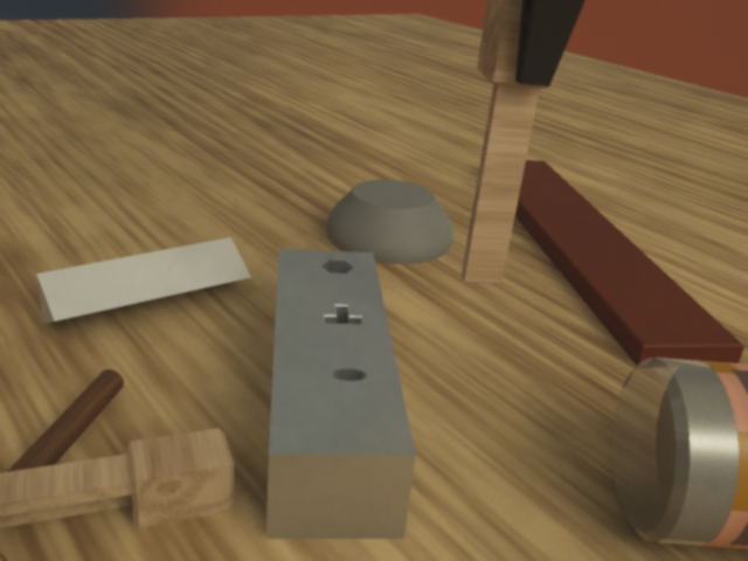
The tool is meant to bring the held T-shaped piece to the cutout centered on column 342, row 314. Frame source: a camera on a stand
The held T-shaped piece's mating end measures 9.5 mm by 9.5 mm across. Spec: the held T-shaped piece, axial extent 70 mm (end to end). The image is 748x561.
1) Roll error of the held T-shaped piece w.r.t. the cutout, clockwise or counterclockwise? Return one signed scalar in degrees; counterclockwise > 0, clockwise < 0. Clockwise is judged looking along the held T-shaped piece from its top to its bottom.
3
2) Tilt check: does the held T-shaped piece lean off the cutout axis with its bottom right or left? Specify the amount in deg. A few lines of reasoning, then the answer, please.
Bottom at [477, 275]
50 mm back along its center line: [514, 73]
If it were straight, that would be at [510, 73]
The difference has a component of 3.4 px right
At about 4.55 px/mm, that's 3.4 / 4.55 = 0.7 mm
Its top leans asin(0.7 / 50) = 1° that way, so its bottom points left
Answer: Left, 1°
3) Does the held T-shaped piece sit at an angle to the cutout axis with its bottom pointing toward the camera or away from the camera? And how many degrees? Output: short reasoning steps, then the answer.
If it were straight, the held T-shaped piece would be seen about 65° from end-on
It's seen about 65° from end-on
Its top leans 65 - 65 = 0°
Answer: 0°
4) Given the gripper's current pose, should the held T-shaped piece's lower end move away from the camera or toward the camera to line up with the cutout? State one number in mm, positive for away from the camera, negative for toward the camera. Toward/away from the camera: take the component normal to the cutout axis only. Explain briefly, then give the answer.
Bottom at [477, 275], cutout at [342, 314]
Gap along the axis ≈ 20.7 mm
Pushed straight in, it lands at [466, 345]
Its miss has a component of 16.5 px toward the camera
Scale that way ≈ 1.86 px/mm
Offset = 16.5 / 1.86 = 8.9 mm
Answer: 8.9
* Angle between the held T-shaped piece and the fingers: 0°
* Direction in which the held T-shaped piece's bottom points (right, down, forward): [-0.10, 0.89, 0.44]
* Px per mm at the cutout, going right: 3.6
